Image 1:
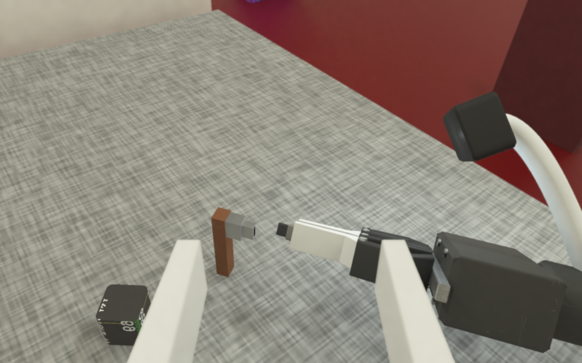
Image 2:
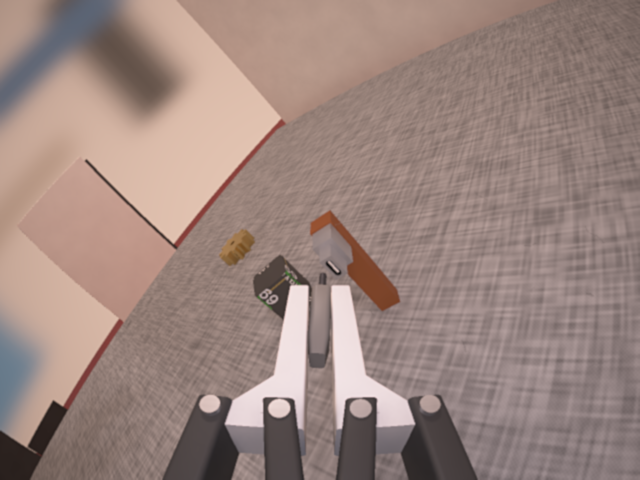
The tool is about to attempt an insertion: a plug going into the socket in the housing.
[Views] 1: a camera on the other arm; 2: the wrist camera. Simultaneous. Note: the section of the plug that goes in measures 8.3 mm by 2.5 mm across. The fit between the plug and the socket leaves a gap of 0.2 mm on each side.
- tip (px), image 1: (277, 228)
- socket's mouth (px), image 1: (254, 231)
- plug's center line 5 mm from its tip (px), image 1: (285, 230)
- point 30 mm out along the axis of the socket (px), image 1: (297, 243)
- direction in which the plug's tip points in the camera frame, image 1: [-0.94, -0.24, 0.25]
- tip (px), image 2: (323, 281)
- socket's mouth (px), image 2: (333, 268)
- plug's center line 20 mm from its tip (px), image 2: (319, 325)
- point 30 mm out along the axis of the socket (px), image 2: (336, 326)
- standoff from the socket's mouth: 15.8 mm
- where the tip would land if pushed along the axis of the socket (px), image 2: (322, 253)
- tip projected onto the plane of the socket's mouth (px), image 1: (254, 222)
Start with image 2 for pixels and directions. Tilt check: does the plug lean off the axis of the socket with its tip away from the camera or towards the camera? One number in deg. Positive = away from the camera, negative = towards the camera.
-1
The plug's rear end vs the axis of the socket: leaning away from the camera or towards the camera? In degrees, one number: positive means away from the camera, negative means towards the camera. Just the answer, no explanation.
1
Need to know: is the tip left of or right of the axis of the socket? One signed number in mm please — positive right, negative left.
-4.0
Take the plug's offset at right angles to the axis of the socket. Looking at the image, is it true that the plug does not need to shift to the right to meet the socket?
No
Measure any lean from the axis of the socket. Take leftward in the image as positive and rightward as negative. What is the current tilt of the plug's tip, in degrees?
-3°
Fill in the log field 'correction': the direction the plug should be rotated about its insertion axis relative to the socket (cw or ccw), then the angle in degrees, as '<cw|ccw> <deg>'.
ccw 37
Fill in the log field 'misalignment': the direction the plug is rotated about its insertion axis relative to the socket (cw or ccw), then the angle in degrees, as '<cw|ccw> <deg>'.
cw 37
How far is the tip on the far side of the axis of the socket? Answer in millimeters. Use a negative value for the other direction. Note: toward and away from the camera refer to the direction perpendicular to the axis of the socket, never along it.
-7.2
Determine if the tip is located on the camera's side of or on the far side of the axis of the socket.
camera's side
